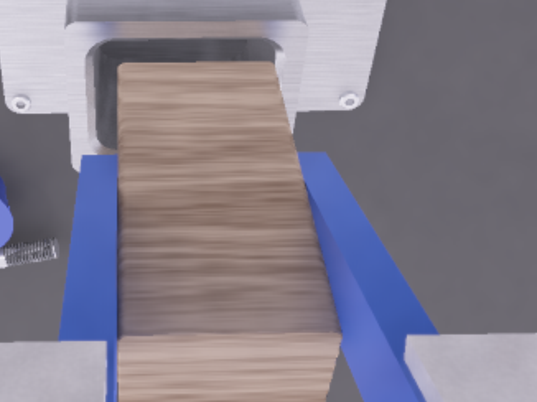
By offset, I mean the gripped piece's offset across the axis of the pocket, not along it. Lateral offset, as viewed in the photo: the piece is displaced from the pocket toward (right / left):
Right

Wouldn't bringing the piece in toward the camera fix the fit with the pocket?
No
